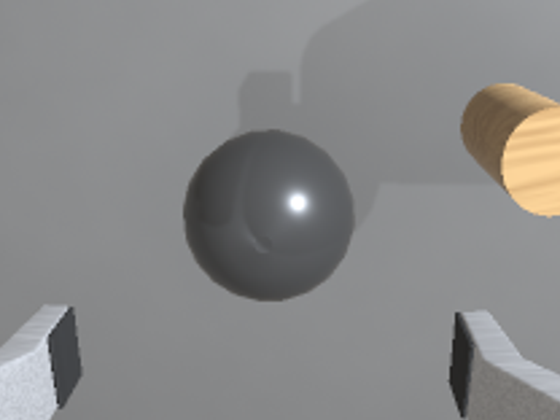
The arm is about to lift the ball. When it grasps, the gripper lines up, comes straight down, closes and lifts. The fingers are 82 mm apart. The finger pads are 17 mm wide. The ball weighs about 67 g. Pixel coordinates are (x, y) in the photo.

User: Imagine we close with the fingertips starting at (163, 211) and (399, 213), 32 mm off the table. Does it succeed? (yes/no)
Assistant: yes
